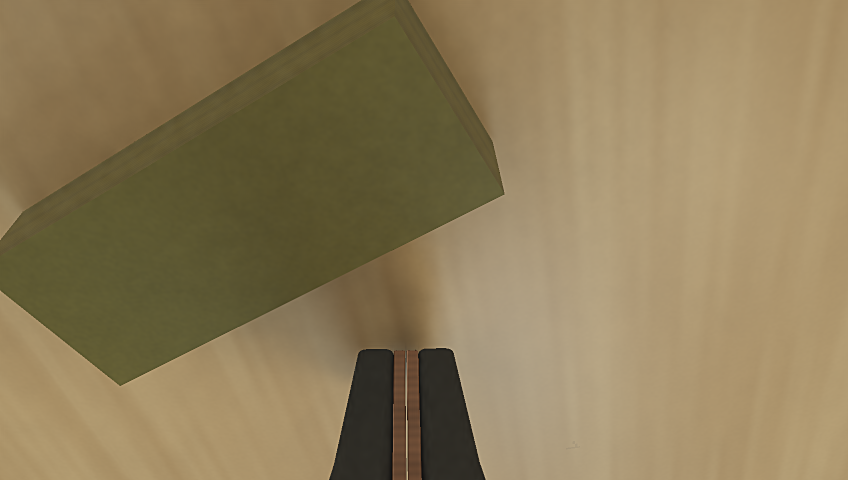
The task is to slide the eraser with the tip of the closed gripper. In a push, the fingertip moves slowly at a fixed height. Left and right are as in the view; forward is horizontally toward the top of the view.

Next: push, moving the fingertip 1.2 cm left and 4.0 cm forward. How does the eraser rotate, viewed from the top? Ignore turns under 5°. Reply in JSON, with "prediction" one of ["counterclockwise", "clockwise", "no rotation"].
{"prediction": "counterclockwise"}
